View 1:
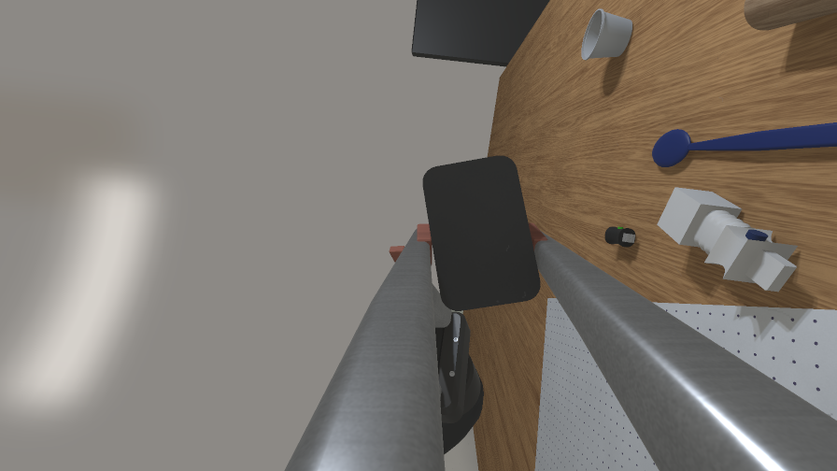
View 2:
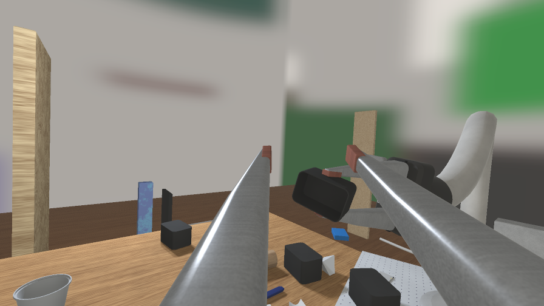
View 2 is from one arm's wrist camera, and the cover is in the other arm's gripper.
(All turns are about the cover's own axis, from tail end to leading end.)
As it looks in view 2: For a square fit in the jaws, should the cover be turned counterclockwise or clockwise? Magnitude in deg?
counterclockwise, 8 deg

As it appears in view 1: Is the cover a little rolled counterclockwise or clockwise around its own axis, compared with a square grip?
counterclockwise

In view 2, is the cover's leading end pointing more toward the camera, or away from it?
toward
